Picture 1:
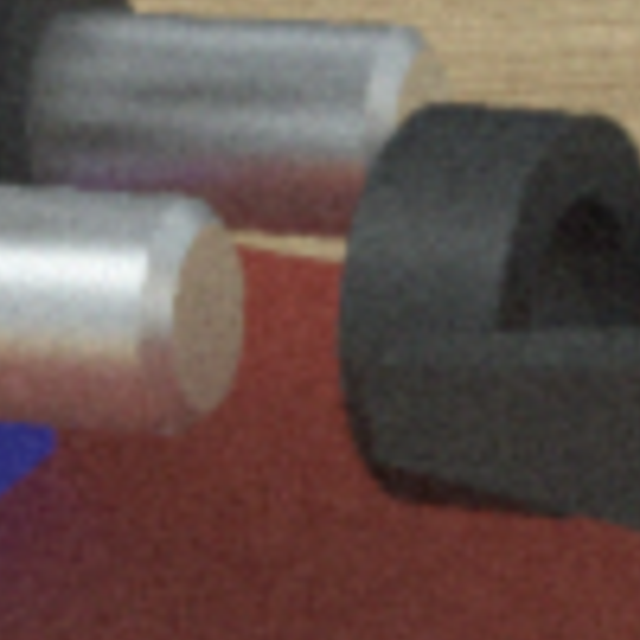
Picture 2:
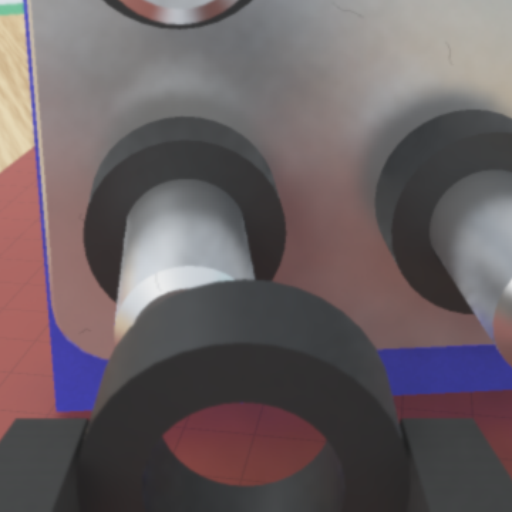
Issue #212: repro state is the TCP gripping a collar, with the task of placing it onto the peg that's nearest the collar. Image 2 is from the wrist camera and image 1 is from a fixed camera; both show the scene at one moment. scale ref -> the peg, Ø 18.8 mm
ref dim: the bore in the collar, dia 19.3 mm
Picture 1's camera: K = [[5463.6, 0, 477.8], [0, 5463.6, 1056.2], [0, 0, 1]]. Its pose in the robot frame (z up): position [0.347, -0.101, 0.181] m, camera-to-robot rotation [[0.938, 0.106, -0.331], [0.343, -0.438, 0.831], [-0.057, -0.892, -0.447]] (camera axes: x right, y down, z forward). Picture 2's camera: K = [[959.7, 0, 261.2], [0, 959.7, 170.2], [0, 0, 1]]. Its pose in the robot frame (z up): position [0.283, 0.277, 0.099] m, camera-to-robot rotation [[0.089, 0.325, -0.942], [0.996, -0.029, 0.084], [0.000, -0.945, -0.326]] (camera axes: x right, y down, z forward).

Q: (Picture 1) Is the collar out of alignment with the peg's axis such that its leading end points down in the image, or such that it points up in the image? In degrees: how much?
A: Up, 2°

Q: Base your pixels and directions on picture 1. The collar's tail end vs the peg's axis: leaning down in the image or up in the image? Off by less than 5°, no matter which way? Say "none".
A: none

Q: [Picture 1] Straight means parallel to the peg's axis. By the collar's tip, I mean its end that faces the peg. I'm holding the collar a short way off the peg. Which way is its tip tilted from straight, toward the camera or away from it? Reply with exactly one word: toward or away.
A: away

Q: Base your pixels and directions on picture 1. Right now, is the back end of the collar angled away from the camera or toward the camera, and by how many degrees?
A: Toward the camera, 5 degrees

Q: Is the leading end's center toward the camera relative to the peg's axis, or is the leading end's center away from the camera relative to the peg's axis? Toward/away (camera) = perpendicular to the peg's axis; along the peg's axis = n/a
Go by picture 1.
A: Away

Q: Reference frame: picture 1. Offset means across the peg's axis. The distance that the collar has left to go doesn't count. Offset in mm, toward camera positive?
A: -5.3 mm
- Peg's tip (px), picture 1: [208, 318]
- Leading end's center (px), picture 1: [425, 303]
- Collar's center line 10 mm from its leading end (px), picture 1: [540, 314]
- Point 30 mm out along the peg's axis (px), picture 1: [565, 341]
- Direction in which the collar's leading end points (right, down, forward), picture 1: [-0.90, -0.14, 0.41]
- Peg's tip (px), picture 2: [189, 341]
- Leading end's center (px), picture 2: [245, 411]
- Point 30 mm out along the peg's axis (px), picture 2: [195, 498]
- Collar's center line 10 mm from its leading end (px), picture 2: [244, 467]
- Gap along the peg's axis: 16.2 mm
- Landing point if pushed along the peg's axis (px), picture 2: [236, 337]
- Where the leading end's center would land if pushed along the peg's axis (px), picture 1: [236, 291]
